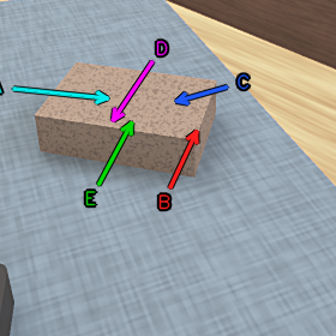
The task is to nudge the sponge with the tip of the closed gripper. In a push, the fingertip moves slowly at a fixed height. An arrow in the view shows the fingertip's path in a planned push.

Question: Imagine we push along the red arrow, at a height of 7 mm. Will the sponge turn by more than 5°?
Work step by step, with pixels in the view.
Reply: The push goes from (170, 187) to (196, 132).
In the view, it goes mostly up.
The center of mass is at (130, 115). Projected to the push's height, it's at (131, 123).
The push's line passes right of the center of mass.
Pushing up, right of the center of mass, turns it counterclockwise.
Answer: Yes
